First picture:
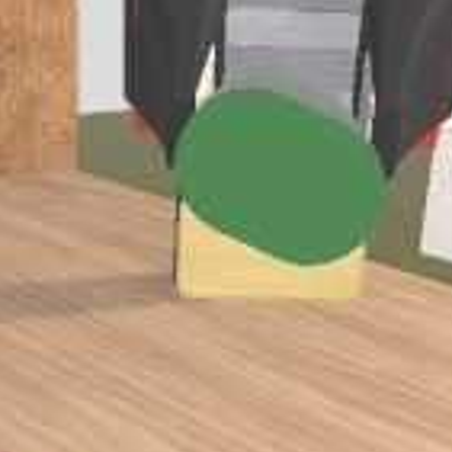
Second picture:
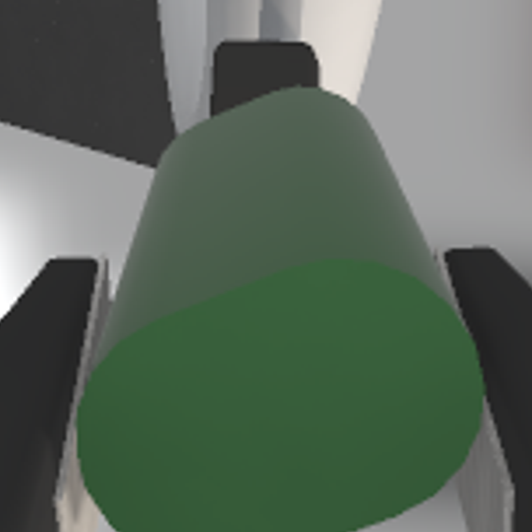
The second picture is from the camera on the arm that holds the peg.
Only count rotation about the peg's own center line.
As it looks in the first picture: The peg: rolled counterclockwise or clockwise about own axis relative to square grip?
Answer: Clockwise

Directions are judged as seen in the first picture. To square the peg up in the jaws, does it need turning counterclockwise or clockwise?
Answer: Counterclockwise

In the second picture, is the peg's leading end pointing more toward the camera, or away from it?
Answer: Away

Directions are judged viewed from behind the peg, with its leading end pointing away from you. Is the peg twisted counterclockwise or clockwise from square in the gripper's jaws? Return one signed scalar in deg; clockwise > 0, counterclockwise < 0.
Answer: -21

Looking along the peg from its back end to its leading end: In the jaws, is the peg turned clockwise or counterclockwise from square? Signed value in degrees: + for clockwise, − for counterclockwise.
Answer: -21
